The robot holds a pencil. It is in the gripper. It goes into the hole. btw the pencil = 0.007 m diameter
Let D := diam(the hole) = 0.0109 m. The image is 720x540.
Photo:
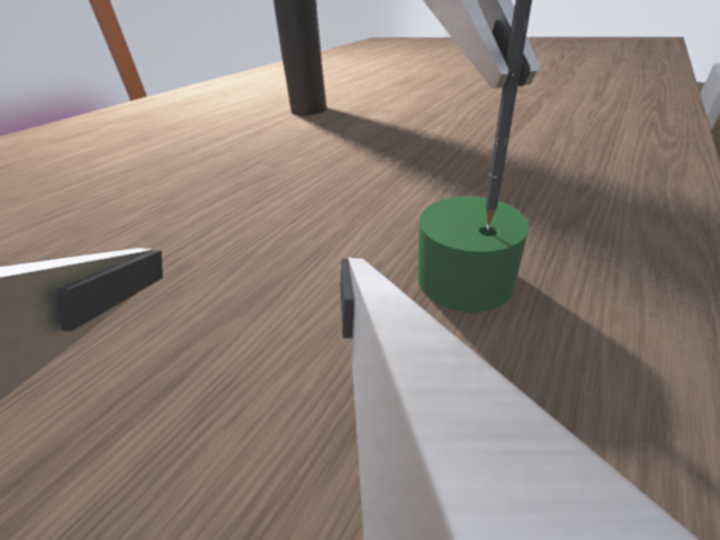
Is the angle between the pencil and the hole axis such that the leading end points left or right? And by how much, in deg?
0.0°

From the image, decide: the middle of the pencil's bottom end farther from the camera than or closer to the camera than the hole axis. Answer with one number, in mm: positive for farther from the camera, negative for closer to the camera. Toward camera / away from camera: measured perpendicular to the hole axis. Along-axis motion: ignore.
-0.5

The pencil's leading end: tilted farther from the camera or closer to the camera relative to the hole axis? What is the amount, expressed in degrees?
0.0°

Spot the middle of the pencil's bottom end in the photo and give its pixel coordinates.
(487, 229)

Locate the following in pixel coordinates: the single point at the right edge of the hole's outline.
(498, 232)

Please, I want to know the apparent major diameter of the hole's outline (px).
19

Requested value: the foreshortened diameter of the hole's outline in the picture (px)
9

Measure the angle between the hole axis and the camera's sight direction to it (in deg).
58.2

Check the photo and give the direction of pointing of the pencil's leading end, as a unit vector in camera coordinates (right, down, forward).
[0.07, 0.80, 0.59]

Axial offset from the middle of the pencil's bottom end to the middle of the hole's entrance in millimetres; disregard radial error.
1.5 mm

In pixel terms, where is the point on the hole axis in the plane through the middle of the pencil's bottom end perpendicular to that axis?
(489, 228)

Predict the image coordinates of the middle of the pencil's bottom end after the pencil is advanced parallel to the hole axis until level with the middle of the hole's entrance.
(487, 231)

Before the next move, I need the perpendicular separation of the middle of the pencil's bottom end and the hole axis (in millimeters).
0.9
